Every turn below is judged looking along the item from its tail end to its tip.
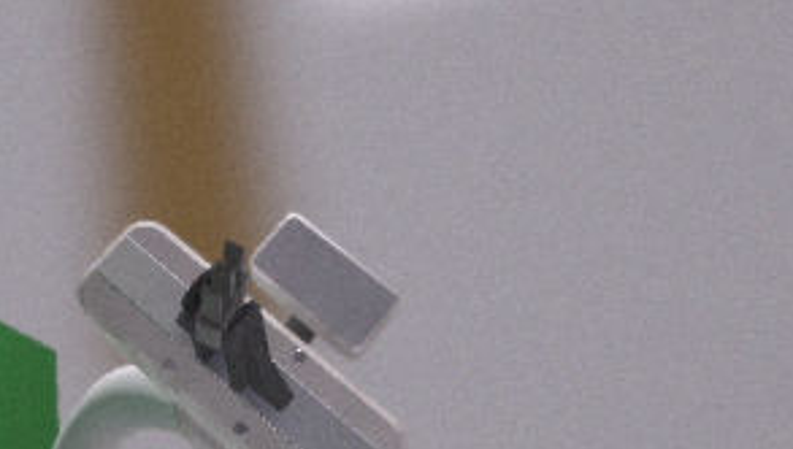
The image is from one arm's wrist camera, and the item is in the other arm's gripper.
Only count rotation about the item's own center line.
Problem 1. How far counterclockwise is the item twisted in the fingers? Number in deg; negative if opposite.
-15.5
